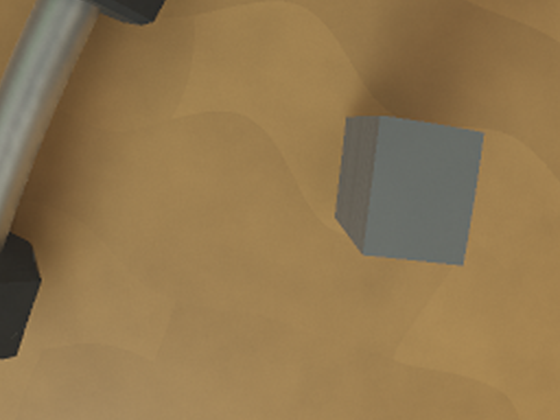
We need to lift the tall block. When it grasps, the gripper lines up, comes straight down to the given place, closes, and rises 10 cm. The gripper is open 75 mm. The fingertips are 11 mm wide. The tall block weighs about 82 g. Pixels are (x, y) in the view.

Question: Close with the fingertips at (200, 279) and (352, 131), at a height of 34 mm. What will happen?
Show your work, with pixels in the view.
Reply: Way in: a finger hits the tall block at (404, 123).
Answer: A finger hits the tall block on the way in.
